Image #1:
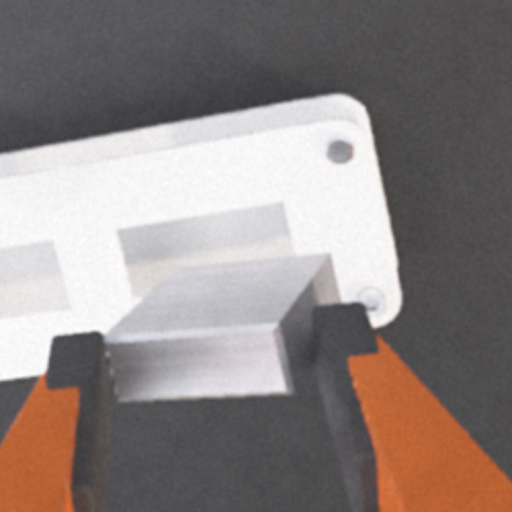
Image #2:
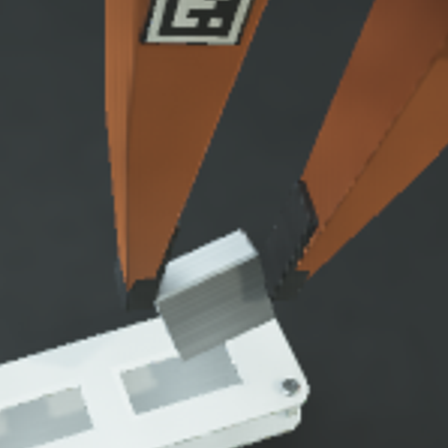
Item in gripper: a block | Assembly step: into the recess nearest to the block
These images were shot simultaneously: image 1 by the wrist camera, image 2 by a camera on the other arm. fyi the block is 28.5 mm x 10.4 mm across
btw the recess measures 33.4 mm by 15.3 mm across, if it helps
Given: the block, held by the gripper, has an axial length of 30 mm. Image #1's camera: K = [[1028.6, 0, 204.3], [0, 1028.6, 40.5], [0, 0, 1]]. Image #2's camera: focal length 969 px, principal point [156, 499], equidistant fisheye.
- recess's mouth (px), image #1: [206, 253]
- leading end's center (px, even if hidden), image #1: [259, 286]
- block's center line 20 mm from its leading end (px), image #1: [218, 336]
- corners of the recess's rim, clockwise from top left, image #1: [112, 230], [283, 202], [300, 277], [131, 302]
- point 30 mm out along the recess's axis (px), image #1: [183, 333]
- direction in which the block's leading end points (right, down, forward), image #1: [0.37, -0.16, 0.92]
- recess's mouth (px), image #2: [180, 376]
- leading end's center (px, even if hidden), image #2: [222, 328]
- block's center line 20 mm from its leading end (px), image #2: [207, 286]
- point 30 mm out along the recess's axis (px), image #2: [183, 319]
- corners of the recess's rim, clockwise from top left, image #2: [118, 371], [224, 339], [243, 381], [135, 414]
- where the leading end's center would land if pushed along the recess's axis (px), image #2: [218, 363]
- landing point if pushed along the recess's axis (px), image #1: [267, 241]

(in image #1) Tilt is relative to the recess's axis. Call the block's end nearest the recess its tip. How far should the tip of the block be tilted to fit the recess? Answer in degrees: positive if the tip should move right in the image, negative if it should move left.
-15°

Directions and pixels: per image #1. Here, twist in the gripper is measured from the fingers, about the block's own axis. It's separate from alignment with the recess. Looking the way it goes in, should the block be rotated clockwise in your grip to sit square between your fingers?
Yes

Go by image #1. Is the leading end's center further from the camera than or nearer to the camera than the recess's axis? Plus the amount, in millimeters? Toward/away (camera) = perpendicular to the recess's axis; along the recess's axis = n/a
5 mm nearer

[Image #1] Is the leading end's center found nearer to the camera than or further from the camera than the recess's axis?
nearer
